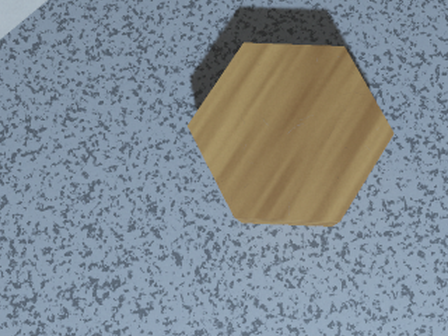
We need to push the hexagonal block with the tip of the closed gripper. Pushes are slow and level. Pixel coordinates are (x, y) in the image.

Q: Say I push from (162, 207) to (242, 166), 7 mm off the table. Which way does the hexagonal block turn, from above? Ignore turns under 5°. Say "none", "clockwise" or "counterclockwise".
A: none
